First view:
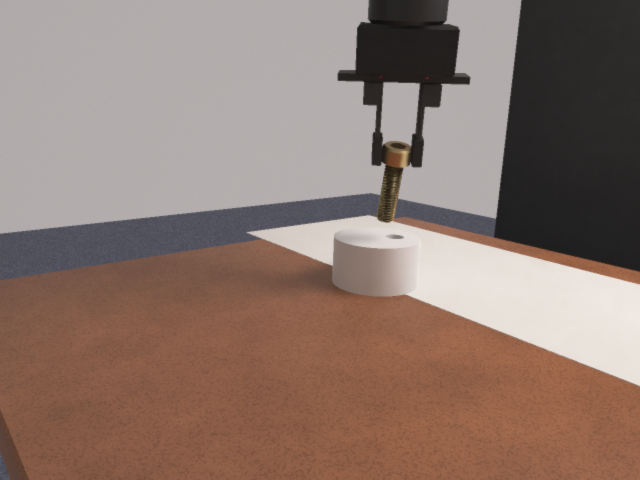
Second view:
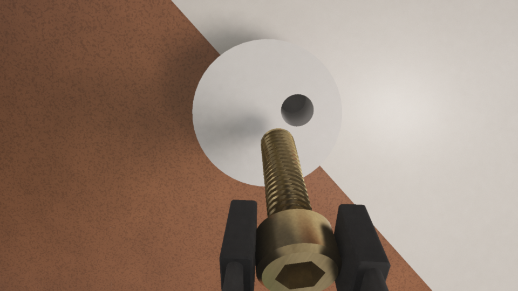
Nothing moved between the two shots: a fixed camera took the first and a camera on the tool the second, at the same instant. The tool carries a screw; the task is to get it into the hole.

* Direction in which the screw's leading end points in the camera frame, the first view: [-0.09, 0.85, 0.52]
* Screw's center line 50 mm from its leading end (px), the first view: (394, 166)
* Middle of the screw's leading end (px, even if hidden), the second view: (277, 141)
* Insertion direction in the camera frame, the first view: [-0.03, 0.97, 0.25]
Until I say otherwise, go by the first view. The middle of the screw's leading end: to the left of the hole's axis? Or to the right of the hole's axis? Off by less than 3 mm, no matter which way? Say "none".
Left
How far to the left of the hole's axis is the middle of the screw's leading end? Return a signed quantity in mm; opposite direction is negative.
9.7
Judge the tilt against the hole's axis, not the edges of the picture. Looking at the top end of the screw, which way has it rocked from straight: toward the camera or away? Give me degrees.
Toward the camera, 16.6°
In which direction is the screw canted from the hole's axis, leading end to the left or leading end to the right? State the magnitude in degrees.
Left, 6.0°
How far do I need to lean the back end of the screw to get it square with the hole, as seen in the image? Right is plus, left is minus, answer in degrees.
-6.0°
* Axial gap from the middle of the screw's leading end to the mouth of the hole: 18.8 mm
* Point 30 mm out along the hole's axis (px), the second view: (303, 123)
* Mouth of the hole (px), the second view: (297, 110)
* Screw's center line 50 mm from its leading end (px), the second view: (291, 224)
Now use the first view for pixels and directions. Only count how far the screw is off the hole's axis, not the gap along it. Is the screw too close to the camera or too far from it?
Too close
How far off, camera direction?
12.3 mm too close to the camera.
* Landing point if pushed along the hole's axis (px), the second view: (276, 131)
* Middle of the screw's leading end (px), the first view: (385, 218)
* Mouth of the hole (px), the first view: (394, 236)
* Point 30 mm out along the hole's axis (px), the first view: (396, 204)
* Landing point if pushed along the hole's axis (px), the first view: (383, 239)
